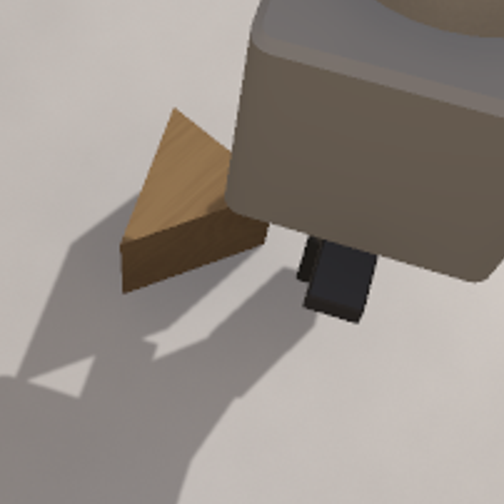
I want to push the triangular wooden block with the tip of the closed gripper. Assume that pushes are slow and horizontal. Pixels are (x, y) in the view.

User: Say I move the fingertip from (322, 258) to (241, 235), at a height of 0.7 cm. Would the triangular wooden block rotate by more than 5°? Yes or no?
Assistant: Yes
